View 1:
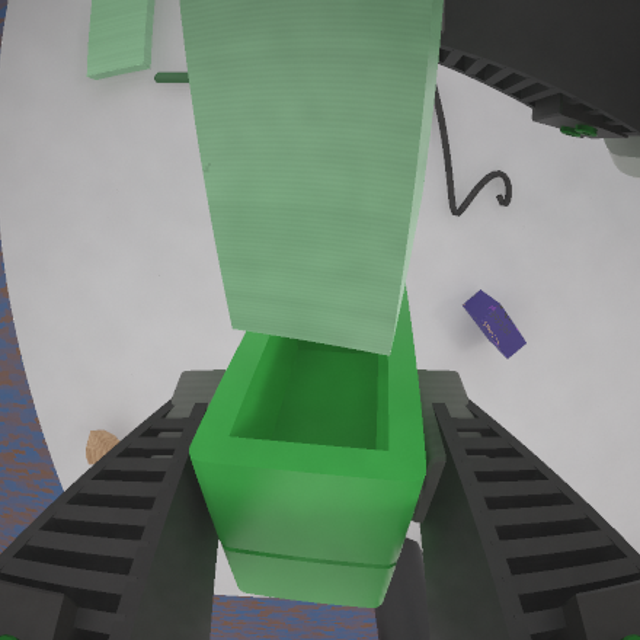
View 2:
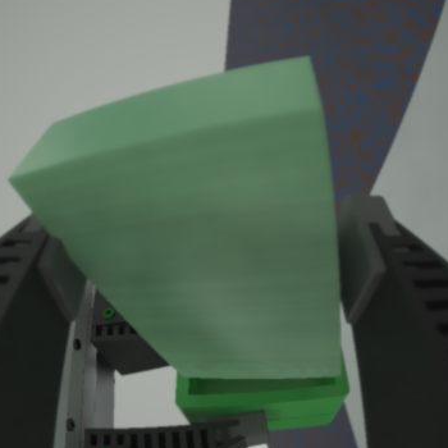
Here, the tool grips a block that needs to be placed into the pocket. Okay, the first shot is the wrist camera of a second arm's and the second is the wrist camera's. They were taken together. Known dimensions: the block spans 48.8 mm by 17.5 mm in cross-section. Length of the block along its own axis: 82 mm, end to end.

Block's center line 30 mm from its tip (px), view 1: [361, 35]
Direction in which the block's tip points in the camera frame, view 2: [0.29, 0.65, 0.70]
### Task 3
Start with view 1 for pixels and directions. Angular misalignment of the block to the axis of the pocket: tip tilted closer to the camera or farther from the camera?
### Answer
Farther
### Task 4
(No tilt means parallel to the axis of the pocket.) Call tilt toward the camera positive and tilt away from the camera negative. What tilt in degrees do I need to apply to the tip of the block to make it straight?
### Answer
+11°
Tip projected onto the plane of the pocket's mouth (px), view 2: [261, 374]
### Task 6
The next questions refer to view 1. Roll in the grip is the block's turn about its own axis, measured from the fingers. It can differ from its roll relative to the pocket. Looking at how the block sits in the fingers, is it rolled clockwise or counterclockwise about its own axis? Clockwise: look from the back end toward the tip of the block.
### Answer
Clockwise
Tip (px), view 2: [260, 352]
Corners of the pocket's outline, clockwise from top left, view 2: [190, 344], [327, 334], [336, 384], [188, 394]
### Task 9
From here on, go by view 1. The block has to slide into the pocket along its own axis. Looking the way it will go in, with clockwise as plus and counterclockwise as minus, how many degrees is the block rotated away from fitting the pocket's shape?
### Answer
+8°
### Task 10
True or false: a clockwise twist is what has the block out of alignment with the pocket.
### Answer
True
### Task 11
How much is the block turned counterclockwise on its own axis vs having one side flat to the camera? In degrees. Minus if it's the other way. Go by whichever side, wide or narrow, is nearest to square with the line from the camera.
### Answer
-10
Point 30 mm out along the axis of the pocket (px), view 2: [259, 323]
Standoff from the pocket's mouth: 17.9 mm
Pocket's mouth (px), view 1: [328, 336]
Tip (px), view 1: [354, 238]
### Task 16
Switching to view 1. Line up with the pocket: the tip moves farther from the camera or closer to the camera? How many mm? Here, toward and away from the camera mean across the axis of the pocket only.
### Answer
Farther, 0.3 mm
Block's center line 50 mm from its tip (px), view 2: [211, 249]
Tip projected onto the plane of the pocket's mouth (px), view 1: [349, 338]
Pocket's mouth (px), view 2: [260, 365]
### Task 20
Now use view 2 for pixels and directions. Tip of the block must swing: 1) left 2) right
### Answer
1
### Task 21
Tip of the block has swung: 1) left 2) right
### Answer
2
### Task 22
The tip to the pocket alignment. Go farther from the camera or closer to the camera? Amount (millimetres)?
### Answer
Farther, 3.5 mm
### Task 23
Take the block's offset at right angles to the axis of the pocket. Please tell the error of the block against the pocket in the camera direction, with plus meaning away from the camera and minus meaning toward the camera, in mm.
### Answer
-3.5 mm
